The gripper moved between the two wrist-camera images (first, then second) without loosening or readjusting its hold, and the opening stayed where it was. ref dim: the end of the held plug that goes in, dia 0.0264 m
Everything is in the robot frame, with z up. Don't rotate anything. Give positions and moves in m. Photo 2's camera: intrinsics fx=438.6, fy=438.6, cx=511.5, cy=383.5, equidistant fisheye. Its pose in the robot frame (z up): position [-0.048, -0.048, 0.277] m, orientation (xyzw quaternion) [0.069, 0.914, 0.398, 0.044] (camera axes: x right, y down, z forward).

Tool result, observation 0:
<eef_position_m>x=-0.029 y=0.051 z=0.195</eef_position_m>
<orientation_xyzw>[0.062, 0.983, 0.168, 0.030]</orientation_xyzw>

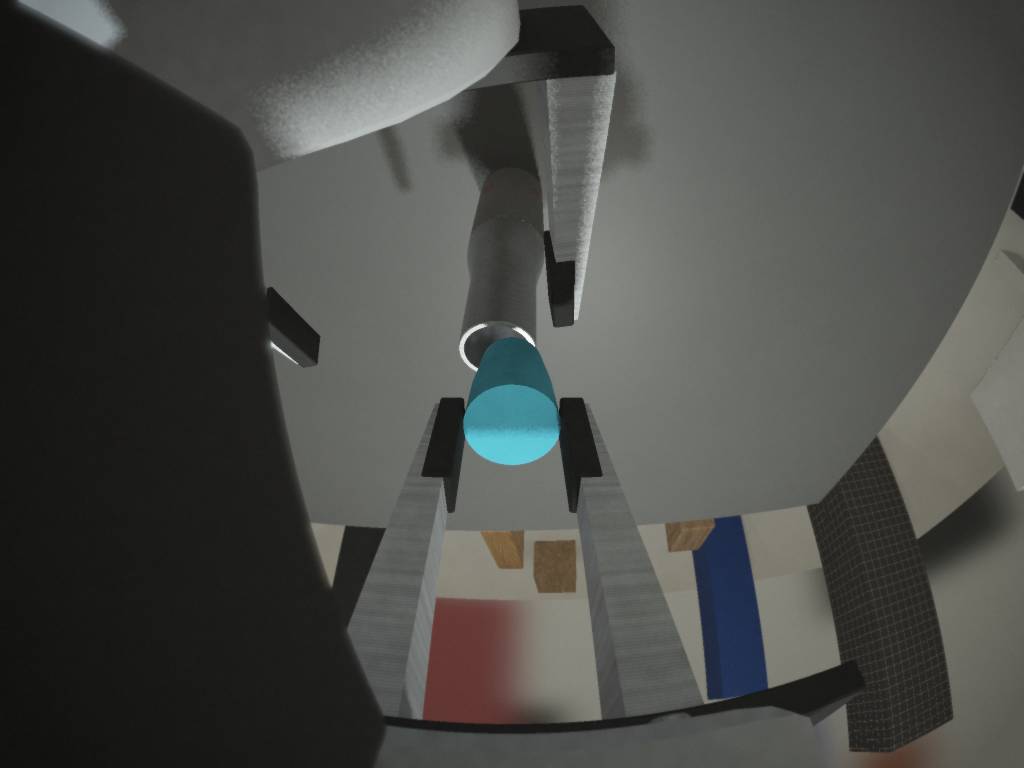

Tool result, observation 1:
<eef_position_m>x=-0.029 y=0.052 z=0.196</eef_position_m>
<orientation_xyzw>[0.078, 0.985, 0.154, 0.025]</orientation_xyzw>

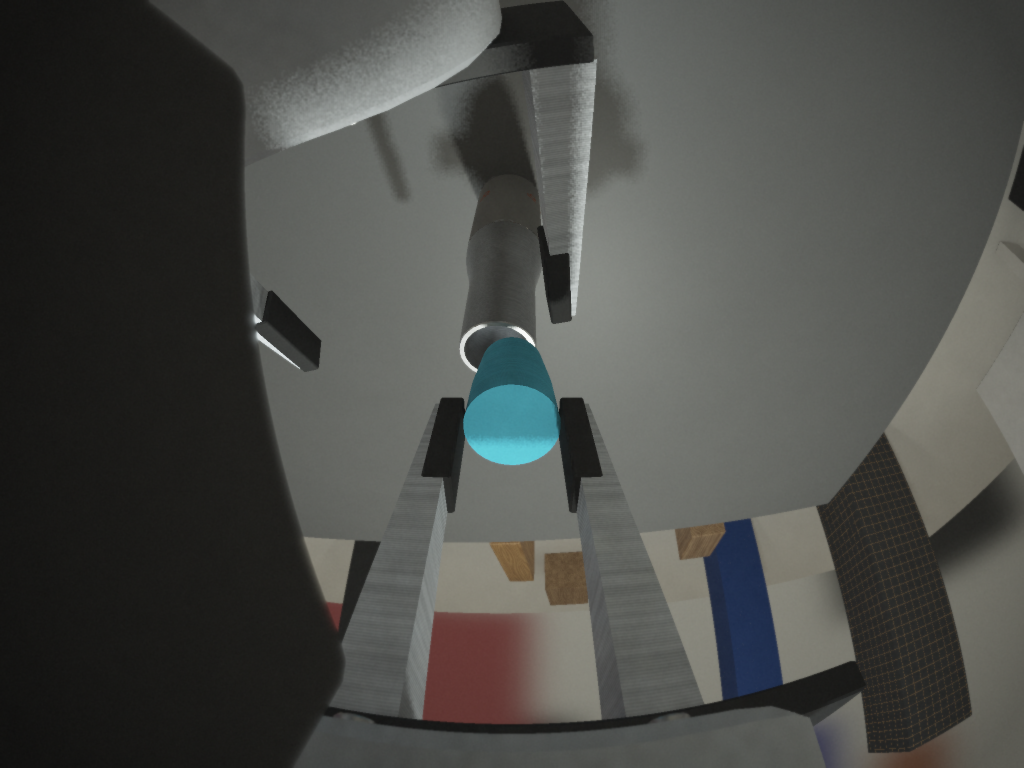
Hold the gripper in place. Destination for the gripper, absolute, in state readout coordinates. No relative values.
x=-0.029 y=0.052 z=0.196

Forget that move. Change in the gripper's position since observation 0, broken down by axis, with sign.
x=0.000 y=0.001 z=0.001
